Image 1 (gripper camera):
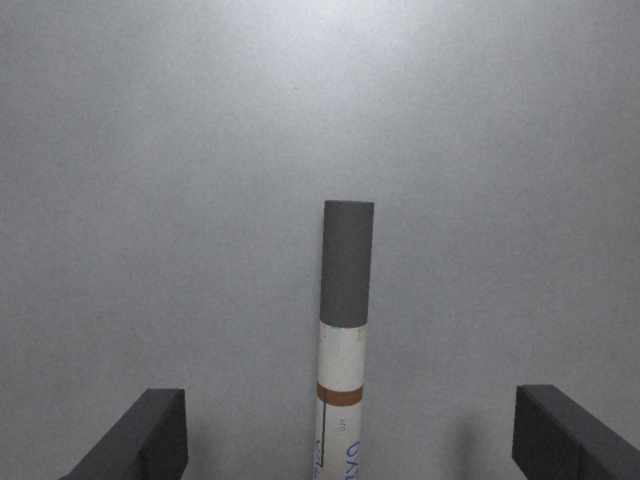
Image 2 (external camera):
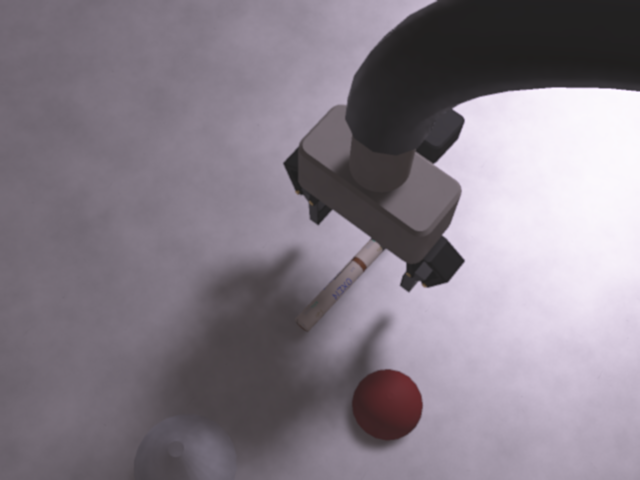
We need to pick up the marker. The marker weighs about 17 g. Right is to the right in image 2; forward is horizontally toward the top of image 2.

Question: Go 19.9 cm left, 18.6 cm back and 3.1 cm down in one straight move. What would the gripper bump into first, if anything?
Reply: The cone
